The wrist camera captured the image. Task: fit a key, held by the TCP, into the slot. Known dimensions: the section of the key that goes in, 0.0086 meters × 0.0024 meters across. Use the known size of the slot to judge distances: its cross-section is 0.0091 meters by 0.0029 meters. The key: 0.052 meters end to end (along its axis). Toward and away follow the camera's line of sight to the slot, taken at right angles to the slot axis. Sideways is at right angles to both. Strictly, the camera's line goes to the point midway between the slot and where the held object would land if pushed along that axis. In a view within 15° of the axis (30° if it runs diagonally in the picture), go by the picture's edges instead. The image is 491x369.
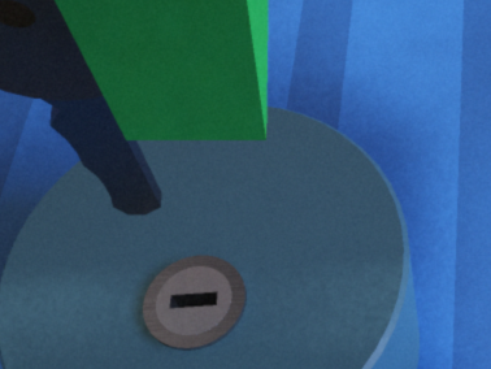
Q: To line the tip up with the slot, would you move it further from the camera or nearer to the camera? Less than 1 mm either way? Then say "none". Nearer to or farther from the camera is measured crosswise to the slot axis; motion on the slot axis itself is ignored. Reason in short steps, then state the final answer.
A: Tip at (137, 207), slot at (193, 300)
Gap along the axis ≈ 27.7 mm
Pushed straight in, it lands at (194, 297)
Its miss has a component of 2.4 px further from the camera
Scale that way ≈ 4.45 px/mm
Offset = 2.4 / 4.45 = 0.5 mm
Answer: none

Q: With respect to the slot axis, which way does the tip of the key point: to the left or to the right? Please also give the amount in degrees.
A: 1 degree left

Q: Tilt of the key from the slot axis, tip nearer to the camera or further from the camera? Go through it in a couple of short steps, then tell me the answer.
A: If it were straight, the key would be seen about 43° from end-on
It's seen about 26° from end-on
Its tail end leans 43 - 26 = 17° nearer to the camera, so its tip points further from the camera
Answer: Further
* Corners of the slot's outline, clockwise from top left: (170, 295), (218, 291), (216, 305), (169, 308)
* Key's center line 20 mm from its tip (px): (100, 145)
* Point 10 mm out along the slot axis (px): (175, 272)
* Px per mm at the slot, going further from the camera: 4.5
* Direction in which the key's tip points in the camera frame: [0.00, 0.21, 0.98]
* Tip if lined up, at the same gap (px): (136, 211)
